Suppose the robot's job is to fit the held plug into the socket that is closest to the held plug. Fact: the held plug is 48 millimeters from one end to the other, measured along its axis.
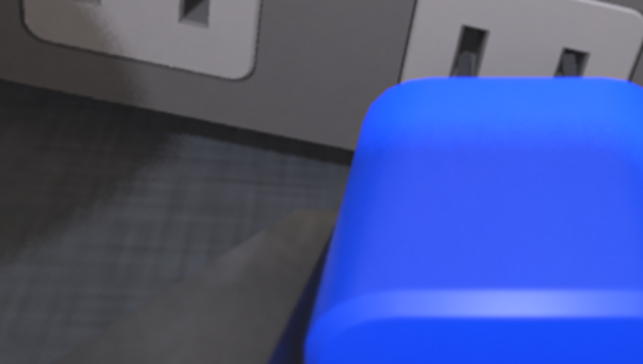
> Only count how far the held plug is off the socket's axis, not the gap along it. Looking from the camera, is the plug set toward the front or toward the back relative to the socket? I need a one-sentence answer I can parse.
It is set toward the back.

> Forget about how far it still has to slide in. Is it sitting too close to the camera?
No

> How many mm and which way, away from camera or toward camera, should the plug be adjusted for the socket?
0.9 mm toward the camera.

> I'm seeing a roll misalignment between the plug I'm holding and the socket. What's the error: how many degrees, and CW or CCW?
14° CCW

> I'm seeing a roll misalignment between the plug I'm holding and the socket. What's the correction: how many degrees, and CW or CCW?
14° CW

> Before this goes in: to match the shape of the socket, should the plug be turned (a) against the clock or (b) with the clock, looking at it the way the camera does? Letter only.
b
